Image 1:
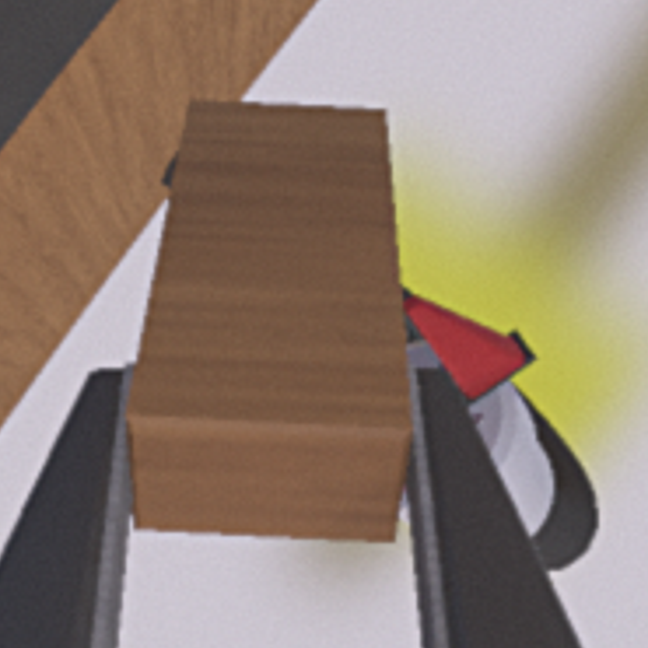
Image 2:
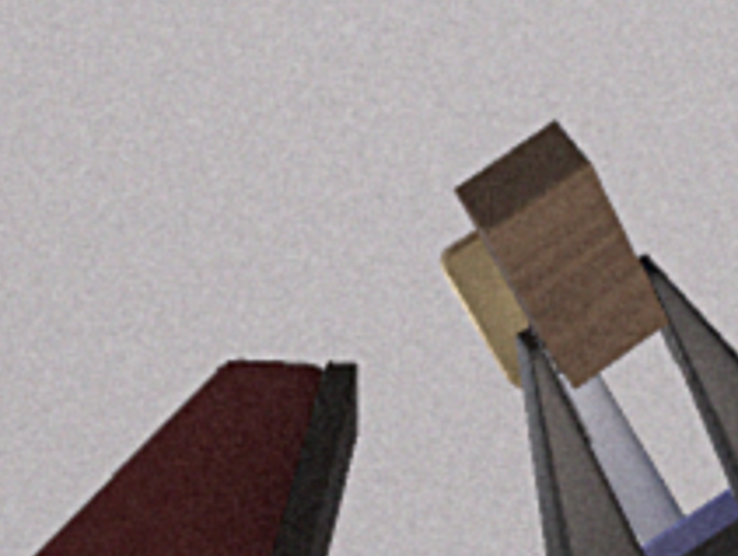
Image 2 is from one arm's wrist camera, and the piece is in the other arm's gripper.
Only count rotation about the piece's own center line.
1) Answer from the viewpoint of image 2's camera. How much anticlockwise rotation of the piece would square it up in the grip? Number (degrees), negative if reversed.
-2

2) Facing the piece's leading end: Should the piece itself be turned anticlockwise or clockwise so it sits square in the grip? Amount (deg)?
Clockwise, 2°

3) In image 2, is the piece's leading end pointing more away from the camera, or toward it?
Toward
